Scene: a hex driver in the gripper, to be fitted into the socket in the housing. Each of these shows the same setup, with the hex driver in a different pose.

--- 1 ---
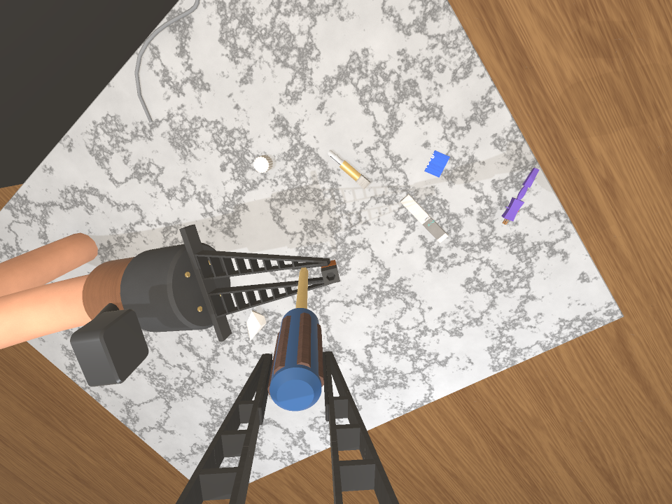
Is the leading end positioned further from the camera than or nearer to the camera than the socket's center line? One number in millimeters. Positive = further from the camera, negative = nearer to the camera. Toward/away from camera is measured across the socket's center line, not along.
-6.4
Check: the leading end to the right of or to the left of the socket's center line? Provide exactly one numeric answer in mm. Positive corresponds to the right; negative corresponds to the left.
-20.4
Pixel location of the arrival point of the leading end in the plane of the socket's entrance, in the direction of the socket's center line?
(304, 270)

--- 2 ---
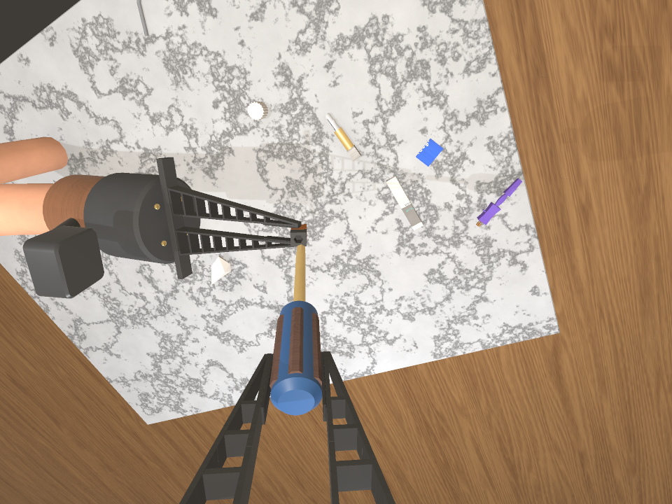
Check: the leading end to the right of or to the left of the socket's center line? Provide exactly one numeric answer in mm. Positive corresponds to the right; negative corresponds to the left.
+2.6
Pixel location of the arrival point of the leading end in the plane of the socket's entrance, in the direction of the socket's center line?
(301, 239)

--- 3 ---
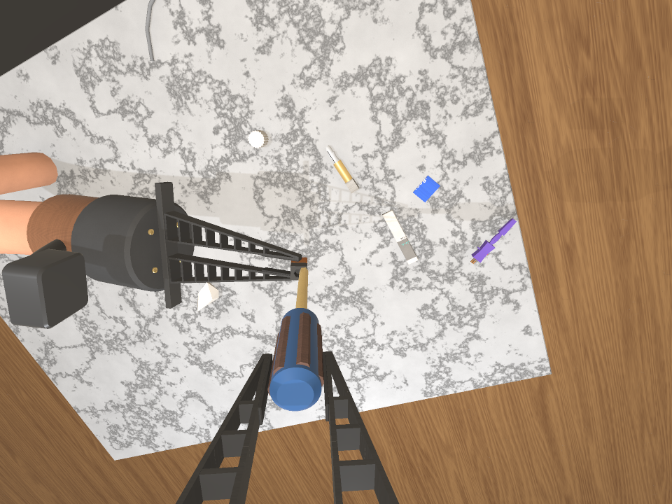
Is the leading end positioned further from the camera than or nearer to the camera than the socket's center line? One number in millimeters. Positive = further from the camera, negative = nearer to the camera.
-2.1
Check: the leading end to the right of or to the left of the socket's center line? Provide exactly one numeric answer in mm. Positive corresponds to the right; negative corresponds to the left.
+3.9
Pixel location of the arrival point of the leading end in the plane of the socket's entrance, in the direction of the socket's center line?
(303, 270)

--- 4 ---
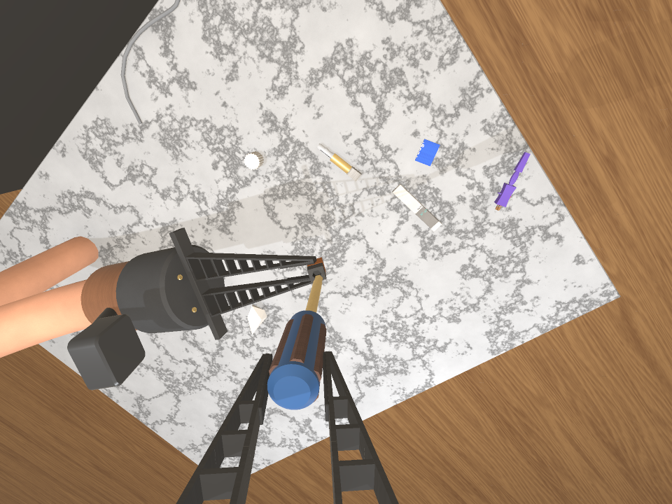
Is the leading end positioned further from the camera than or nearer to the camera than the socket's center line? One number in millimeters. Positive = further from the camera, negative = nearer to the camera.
0.0
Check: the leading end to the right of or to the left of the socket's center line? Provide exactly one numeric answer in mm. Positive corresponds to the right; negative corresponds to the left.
+1.2
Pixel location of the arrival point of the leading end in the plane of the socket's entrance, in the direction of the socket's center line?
(318, 274)

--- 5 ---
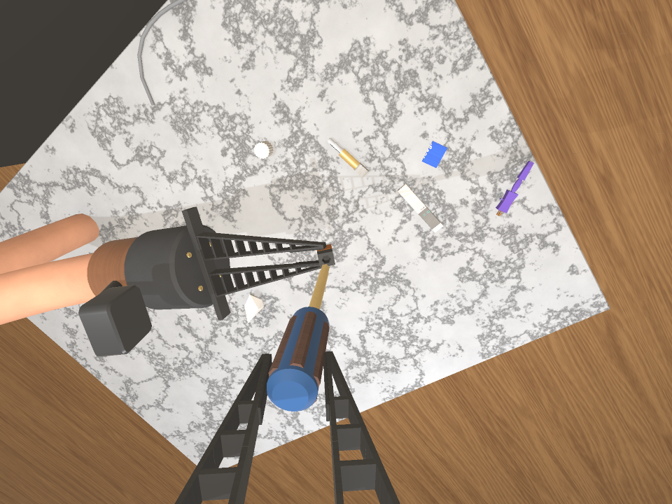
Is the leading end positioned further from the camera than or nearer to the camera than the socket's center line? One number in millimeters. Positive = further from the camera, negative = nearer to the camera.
+0.2
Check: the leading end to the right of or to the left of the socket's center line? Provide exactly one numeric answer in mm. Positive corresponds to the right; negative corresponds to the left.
-1.5
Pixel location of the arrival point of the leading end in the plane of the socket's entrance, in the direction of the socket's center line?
(324, 260)

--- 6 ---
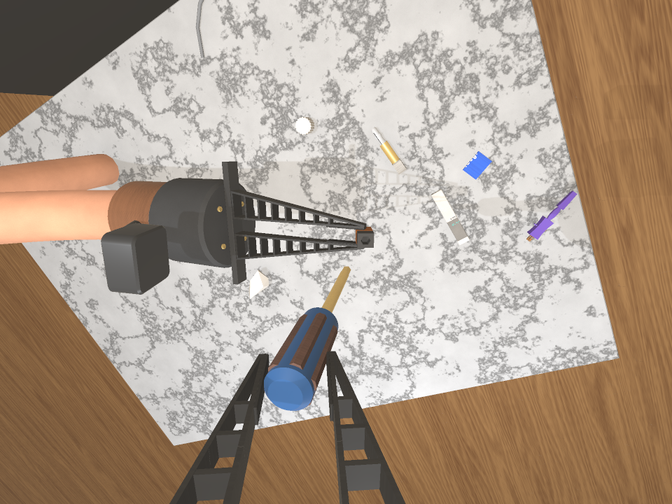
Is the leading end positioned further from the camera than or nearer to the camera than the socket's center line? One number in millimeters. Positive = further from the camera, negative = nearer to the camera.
+15.7
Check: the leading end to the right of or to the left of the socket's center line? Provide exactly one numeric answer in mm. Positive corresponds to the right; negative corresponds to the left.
-19.2
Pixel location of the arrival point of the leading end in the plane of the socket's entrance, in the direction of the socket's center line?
(346, 265)

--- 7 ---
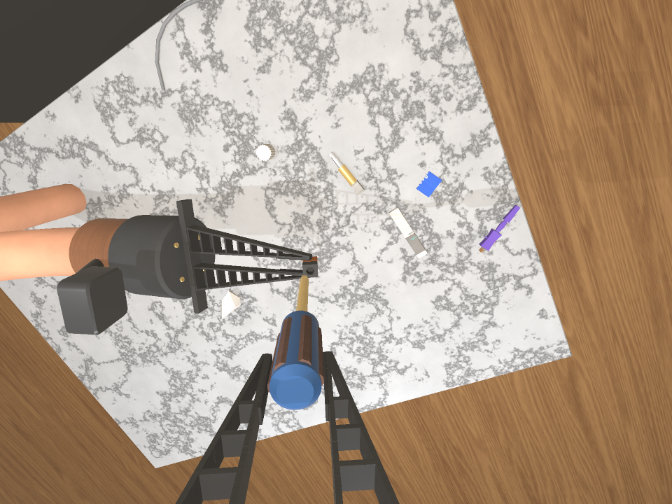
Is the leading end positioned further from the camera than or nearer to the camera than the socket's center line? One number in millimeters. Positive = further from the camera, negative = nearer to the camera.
-1.7
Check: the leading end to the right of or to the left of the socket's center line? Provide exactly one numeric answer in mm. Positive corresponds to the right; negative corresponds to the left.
-4.4
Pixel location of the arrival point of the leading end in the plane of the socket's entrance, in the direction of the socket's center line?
(305, 268)

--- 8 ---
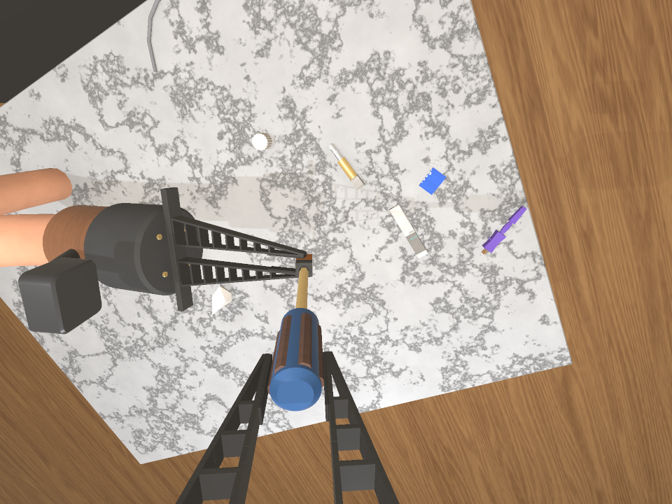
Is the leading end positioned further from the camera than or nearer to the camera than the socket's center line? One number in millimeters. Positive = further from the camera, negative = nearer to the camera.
0.0
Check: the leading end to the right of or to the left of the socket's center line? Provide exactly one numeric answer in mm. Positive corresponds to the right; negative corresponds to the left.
0.0
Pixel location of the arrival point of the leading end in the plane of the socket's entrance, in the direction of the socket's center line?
(304, 270)
